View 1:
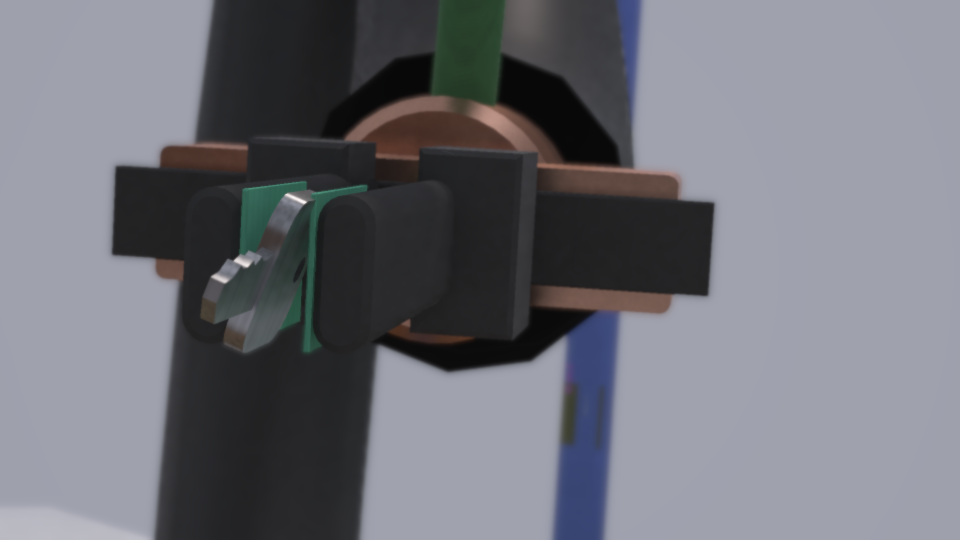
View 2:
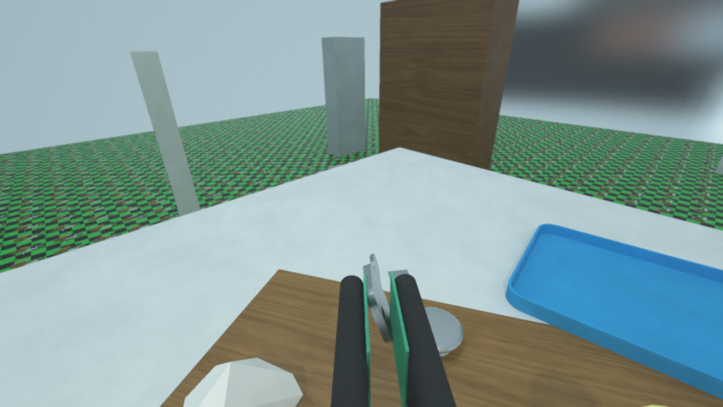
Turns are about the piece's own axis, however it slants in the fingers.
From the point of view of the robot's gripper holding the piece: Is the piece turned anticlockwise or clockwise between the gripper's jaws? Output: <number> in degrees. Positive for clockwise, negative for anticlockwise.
-20
